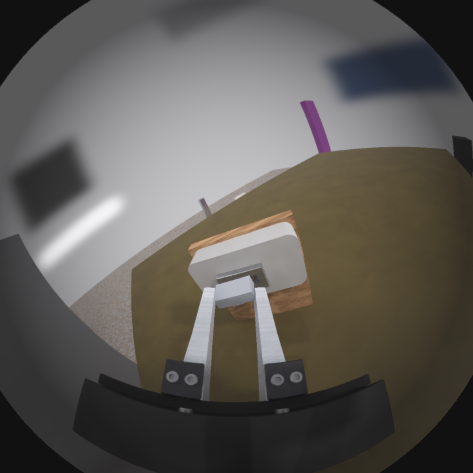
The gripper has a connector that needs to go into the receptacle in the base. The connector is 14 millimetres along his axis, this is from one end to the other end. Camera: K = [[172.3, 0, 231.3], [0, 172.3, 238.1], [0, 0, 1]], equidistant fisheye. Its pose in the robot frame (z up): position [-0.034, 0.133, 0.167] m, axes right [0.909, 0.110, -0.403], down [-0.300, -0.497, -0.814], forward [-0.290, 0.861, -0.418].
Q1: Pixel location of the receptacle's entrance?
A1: (242, 283)
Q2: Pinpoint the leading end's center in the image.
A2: (234, 283)
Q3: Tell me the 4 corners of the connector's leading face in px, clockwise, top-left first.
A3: (215, 284), (249, 274), (253, 282), (221, 291)
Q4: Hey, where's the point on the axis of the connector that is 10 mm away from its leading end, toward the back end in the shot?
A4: (234, 295)
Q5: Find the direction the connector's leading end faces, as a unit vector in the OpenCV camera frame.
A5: [0.01, -0.56, 0.83]
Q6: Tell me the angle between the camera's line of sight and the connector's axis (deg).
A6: 49
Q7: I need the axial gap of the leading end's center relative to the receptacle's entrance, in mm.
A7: 11.6
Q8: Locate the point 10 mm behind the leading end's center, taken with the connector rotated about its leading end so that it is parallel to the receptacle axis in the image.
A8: (233, 294)
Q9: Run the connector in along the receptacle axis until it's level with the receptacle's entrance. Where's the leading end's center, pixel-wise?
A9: (236, 272)
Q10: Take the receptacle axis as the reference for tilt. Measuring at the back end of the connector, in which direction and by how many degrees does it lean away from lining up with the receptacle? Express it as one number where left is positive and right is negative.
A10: -6°
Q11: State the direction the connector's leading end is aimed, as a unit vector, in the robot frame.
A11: [-0.06, 0.99, 0.11]
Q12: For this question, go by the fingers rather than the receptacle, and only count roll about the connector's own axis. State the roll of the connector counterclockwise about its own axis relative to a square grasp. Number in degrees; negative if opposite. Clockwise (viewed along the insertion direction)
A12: +24
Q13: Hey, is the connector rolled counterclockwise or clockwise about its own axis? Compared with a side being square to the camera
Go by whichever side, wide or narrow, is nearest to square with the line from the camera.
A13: counterclockwise
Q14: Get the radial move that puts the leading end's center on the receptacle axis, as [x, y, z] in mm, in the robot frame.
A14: [0.5, 0.0, -11.5]
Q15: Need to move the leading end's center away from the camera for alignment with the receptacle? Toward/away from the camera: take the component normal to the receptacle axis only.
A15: yes
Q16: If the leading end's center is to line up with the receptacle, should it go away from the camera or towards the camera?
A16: away
